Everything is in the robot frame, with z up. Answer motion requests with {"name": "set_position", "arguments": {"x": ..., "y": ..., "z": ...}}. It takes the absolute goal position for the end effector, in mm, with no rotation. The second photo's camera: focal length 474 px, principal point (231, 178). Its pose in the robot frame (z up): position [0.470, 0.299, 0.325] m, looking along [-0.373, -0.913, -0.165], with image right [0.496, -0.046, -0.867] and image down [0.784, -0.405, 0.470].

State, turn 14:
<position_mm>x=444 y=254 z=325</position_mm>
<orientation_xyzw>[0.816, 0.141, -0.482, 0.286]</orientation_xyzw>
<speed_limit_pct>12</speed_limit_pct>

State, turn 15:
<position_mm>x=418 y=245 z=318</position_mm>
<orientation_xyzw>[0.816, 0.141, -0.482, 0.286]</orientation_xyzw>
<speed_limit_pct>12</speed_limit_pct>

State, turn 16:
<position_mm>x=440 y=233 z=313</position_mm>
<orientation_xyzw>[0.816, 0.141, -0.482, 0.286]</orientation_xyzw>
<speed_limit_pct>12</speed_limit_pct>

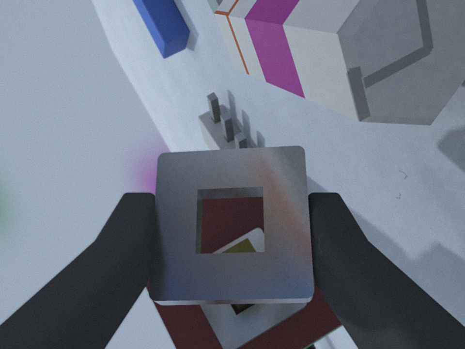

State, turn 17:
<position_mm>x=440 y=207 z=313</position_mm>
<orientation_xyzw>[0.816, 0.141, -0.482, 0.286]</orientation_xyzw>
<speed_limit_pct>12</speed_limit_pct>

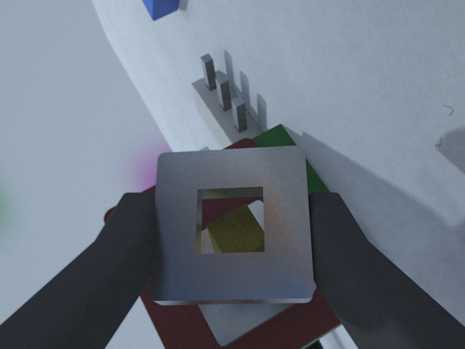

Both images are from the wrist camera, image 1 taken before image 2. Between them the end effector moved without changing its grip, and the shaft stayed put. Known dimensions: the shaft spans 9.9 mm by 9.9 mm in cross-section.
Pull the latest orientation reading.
[0.816, 0.141, -0.482, 0.286]

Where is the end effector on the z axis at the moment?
313 mm

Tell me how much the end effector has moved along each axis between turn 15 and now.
x=22 y=-38 z=-5

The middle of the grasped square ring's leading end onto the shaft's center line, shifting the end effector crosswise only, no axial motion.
{"name": "set_position", "arguments": {"x": 440, "y": 207, "z": 312}}
